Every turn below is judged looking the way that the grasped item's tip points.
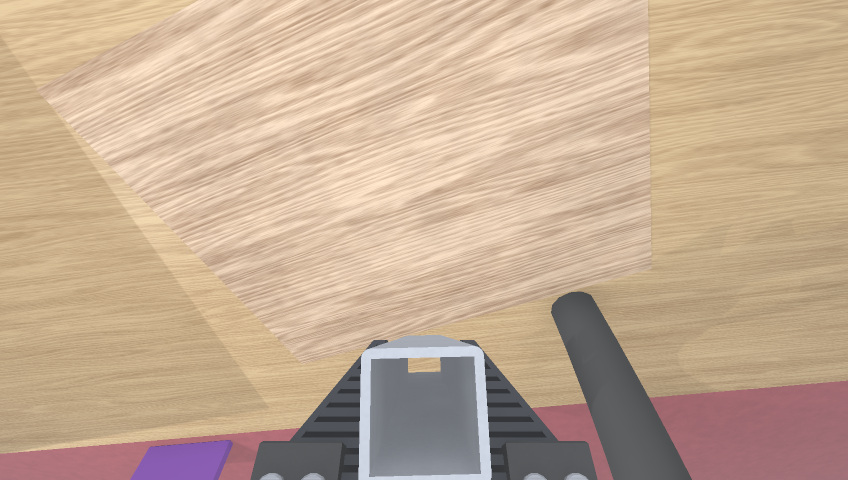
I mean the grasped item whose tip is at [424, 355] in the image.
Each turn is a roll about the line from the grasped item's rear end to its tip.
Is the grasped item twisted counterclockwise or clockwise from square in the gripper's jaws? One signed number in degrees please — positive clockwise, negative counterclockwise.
-1
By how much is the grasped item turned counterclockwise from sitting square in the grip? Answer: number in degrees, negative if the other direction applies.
1
